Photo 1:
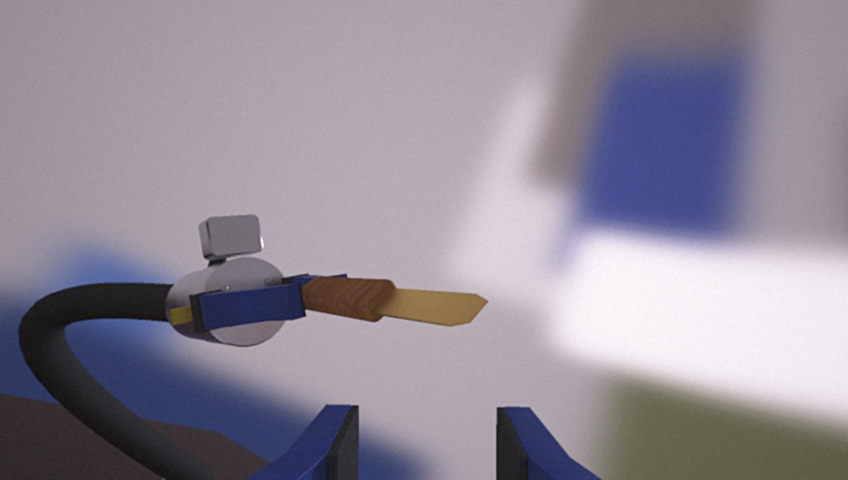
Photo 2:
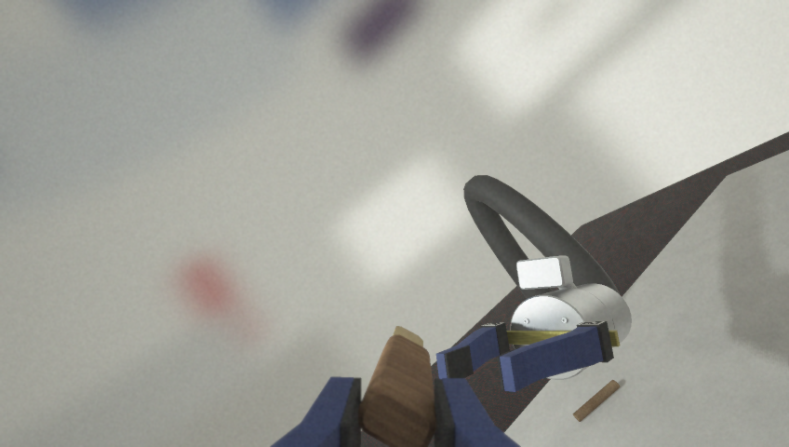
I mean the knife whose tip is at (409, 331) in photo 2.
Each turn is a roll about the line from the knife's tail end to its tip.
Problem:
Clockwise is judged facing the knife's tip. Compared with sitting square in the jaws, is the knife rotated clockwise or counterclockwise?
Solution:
counterclockwise

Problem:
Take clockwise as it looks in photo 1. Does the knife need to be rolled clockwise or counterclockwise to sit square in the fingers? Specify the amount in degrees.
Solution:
clockwise, 27°
